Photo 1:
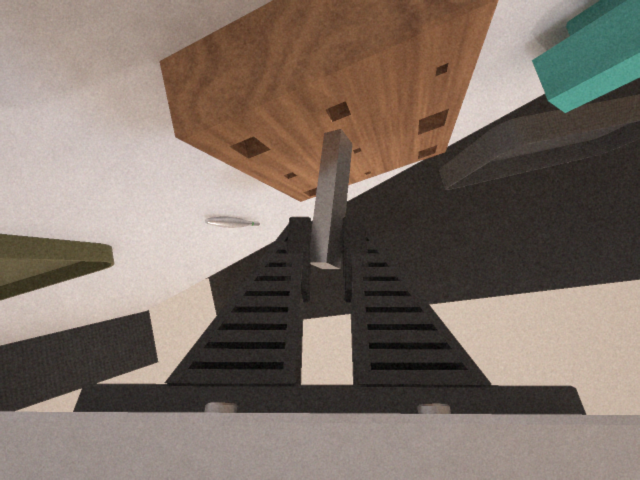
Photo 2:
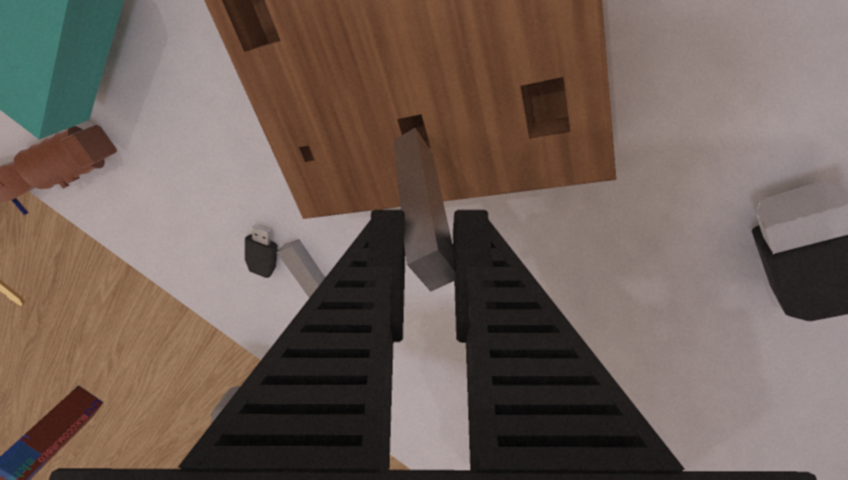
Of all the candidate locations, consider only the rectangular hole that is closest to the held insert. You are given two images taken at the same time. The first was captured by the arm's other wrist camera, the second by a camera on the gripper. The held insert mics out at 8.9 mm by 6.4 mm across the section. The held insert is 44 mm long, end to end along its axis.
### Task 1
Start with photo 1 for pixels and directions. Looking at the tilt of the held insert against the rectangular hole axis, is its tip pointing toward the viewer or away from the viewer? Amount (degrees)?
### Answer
12° away
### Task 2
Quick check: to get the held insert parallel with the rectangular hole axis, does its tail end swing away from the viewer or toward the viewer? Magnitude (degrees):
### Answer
12° away
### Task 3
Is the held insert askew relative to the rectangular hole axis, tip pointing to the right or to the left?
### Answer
Right
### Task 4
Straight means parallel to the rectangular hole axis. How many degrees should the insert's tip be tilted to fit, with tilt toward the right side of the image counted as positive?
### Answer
-19°
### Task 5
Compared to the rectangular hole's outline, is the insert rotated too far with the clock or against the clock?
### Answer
against
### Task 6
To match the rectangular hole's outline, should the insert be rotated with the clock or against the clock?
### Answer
with
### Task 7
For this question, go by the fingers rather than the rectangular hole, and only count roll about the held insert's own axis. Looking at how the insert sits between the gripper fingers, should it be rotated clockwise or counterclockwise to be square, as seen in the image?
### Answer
Clockwise
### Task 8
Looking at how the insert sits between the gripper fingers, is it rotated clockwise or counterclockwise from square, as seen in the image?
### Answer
Counterclockwise
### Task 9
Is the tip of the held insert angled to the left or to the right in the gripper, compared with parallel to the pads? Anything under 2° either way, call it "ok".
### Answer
Right
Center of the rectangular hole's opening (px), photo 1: (338, 112)
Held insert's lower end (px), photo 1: (338, 138)
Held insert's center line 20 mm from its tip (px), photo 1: (332, 192)
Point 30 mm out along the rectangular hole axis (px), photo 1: (362, 193)
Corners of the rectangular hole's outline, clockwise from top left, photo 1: (325, 109), (345, 101), (351, 114), (332, 122)
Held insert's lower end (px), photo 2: (413, 147)
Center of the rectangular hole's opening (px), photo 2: (414, 133)
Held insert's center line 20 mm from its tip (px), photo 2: (421, 193)
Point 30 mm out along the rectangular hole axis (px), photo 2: (375, 182)
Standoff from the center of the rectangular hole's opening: 9.2 mm
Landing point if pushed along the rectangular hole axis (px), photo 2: (423, 134)
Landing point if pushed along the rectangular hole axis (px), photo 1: (331, 114)
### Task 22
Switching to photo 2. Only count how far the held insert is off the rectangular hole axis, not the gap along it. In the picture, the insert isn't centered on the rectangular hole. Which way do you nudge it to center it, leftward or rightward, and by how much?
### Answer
Leftward, 2.5 mm
